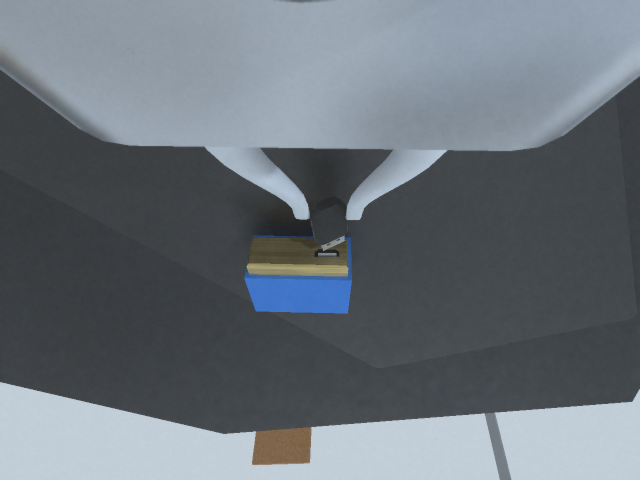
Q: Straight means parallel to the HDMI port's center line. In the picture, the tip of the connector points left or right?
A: right
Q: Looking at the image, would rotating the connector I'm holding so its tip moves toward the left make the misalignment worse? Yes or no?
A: No
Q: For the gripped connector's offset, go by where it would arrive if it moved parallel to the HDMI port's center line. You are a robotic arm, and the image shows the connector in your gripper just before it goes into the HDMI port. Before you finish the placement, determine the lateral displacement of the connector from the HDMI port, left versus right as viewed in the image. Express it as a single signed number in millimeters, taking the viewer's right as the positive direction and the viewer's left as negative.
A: +3.0 mm
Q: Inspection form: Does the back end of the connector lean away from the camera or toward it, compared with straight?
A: The back end leans 4° toward the camera.
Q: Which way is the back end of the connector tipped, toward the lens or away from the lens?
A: Toward the lens
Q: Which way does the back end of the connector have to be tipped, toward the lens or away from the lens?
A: Away from the lens
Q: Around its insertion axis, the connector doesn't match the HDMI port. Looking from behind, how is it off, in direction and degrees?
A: Counter-clockwise by 28°
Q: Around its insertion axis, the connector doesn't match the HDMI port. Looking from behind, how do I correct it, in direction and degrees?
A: Clockwise by 28°
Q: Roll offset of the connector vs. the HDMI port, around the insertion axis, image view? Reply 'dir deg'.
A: ccw 28
